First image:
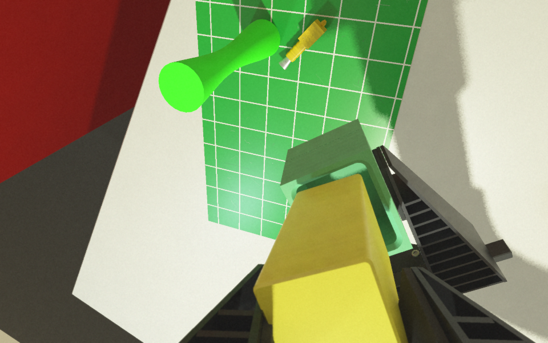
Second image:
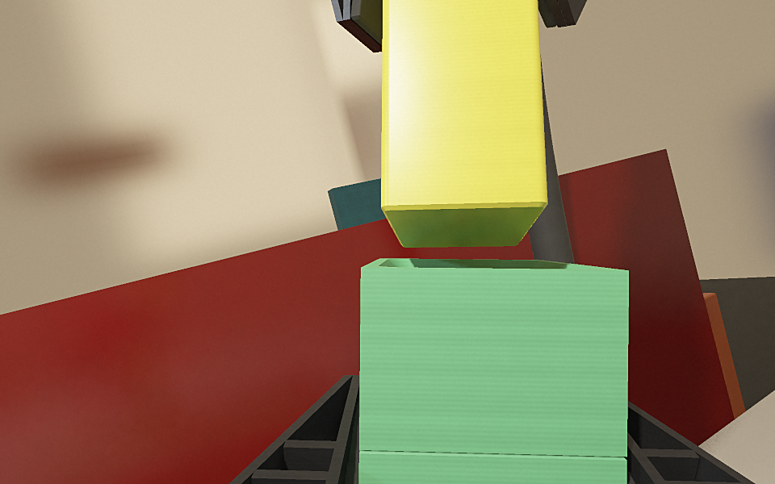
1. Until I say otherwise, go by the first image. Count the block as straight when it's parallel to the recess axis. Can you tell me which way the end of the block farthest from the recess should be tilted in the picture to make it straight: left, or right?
Right
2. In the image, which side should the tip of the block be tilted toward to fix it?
Left
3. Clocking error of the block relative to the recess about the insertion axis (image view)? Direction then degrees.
CW 4.6 deg
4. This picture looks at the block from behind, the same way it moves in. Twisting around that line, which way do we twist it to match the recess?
Counterclockwise.
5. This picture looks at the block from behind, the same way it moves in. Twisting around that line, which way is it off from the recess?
Clockwise.
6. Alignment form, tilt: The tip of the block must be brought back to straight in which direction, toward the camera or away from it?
The tip must be brought back 9.6° toward the camera.
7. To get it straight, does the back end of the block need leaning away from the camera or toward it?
Away from the camera
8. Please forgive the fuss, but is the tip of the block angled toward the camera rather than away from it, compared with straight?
No
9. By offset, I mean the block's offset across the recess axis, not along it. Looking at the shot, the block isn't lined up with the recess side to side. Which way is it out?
Left
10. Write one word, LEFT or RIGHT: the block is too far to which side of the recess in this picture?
LEFT
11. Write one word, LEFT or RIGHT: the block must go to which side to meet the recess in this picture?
RIGHT
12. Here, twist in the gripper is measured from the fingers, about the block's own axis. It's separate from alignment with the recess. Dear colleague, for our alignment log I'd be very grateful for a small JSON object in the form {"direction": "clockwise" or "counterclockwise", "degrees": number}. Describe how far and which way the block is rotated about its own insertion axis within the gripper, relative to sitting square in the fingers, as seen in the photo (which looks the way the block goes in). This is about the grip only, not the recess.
{"direction": "counterclockwise", "degrees": 20.6}
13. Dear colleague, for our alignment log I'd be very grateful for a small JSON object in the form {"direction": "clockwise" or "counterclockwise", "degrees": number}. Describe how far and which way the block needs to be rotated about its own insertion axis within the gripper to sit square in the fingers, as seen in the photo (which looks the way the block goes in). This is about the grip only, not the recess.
{"direction": "clockwise", "degrees": 20.6}
